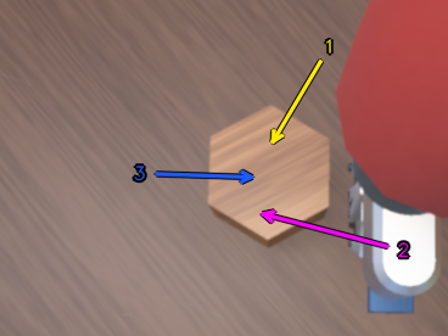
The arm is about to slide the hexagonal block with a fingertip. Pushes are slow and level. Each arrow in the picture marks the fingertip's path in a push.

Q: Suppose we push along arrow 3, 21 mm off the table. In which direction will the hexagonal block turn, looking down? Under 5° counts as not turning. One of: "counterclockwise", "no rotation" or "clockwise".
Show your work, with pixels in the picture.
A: The push goes from (156, 173) to (251, 177).
In the picture, it goes mostly right.
The center of mass is at (269, 178).
The push's line passes through the center of mass.
Pushing right, through the center of mass, slides it with almost no turn.
Answer: no rotation
